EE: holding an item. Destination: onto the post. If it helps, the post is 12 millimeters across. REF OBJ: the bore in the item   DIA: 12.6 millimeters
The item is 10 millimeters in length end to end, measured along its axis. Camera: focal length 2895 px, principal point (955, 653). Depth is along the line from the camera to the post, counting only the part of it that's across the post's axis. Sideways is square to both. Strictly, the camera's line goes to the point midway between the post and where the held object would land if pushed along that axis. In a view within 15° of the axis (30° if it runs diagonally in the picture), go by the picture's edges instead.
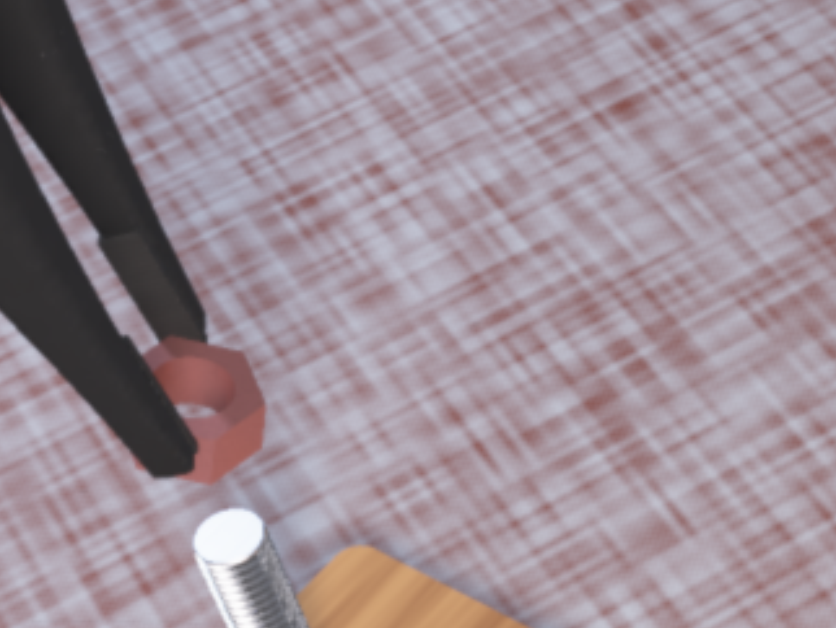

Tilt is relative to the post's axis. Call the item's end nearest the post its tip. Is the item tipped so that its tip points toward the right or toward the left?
Its tip points toward the left.
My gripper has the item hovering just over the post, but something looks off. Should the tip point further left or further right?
Further right.
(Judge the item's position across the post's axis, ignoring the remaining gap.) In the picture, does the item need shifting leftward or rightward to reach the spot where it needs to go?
It needs shifting leftward.
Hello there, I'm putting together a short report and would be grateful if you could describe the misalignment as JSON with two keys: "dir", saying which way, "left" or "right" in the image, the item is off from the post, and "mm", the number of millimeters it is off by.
{"dir": "right", "mm": 1}
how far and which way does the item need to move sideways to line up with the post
1 mm left
